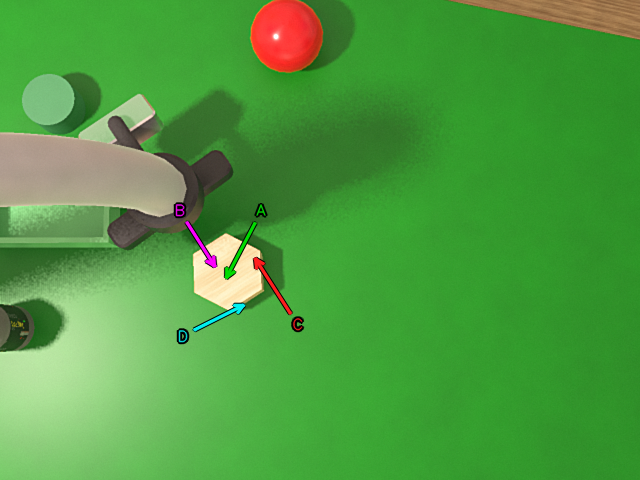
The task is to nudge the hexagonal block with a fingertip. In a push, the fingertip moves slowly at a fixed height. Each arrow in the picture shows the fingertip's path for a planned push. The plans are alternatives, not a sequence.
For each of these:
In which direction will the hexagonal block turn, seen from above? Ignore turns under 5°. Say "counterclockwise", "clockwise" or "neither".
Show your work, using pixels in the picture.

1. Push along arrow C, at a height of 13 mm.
Center of mass: (229, 272)
Path: (290, 313) to (255, 259)
Looking along the push, its line passes 29 mm right of the center of mass.
Pushing on the right turns it counterclockwise.
Answer: counterclockwise

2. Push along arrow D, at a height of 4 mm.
Center of mass: (229, 272)
Path: (194, 329) to (243, 305)
Looking along the push, its line passes 33 mm right of the center of mass.
Pushing on the right turns it counterclockwise.
Answer: counterclockwise
